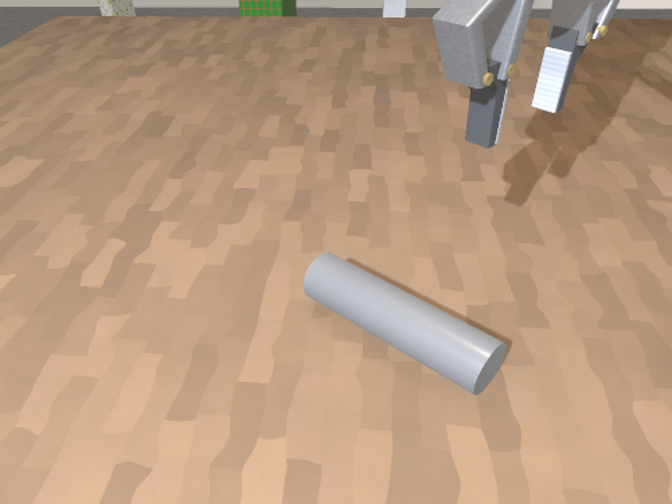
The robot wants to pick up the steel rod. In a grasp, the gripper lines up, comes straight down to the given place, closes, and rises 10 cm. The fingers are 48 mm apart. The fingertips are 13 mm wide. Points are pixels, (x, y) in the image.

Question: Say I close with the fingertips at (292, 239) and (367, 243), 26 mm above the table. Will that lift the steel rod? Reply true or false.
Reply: false
